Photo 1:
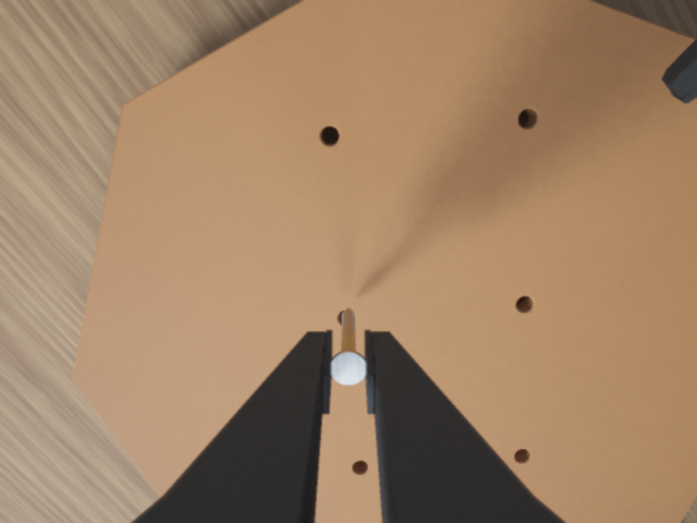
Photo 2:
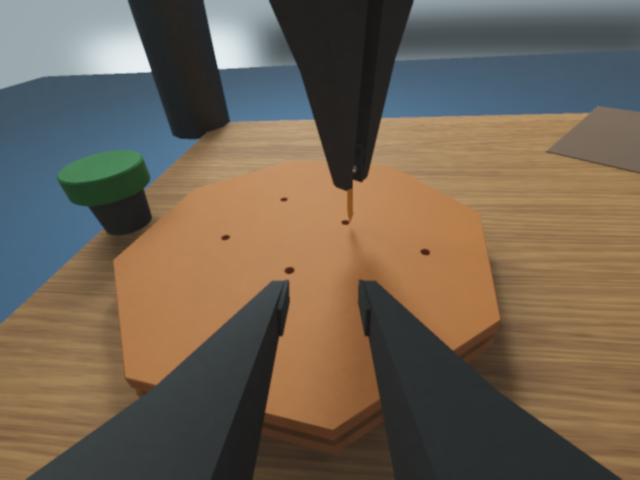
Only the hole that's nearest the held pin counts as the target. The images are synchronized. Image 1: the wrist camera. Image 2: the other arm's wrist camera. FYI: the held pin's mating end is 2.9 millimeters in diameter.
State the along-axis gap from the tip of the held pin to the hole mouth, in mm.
2.1 mm
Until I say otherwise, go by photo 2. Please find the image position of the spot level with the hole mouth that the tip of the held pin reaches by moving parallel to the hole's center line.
x=350, y=225
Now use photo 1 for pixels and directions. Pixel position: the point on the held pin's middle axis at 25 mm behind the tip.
x=348, y=358
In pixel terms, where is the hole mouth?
x=346, y=318
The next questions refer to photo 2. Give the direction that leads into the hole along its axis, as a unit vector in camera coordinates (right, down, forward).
[0.06, 0.80, 0.60]
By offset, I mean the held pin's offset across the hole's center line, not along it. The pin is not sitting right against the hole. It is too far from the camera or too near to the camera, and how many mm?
Too near to the camera, by 2.5 mm.
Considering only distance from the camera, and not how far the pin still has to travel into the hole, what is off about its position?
It is too close to the camera
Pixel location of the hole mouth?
x=345, y=222
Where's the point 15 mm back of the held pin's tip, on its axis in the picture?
x=350, y=195
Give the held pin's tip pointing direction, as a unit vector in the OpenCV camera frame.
[0.06, 0.80, 0.60]
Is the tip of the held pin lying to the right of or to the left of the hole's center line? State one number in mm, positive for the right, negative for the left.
2.3
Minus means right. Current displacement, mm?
-2.3 mm
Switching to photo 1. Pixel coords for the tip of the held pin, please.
x=348, y=308
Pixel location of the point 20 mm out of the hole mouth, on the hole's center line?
x=346, y=357
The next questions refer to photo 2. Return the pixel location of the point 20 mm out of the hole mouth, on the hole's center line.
x=344, y=187
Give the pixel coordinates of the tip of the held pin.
x=350, y=221
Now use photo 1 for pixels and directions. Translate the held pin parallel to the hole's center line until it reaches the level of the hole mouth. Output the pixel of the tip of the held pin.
x=348, y=304
